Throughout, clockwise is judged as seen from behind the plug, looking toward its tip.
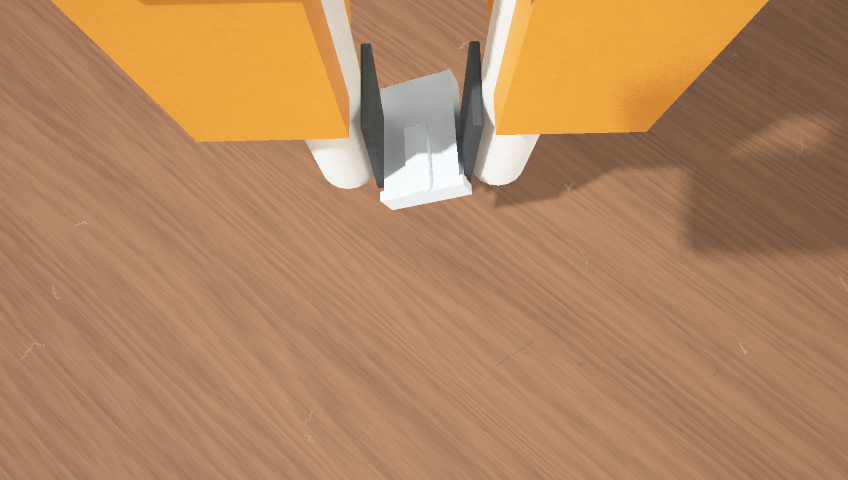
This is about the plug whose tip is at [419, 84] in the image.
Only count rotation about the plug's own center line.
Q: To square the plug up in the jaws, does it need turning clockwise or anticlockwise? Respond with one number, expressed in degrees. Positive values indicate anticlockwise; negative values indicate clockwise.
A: -21
